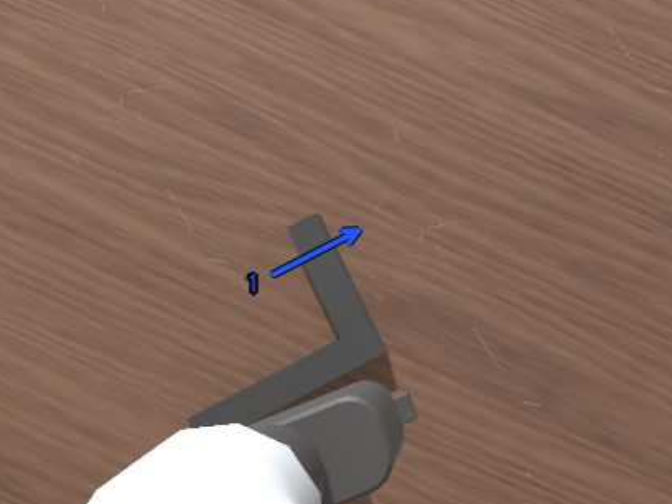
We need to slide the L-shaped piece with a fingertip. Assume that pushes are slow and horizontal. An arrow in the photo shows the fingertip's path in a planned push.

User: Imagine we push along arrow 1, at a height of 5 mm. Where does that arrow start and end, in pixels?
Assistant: From (273, 274) to (357, 230)

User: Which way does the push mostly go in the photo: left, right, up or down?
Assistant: right

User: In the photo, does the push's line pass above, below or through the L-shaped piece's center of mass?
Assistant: Above it

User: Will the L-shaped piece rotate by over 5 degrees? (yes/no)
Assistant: yes
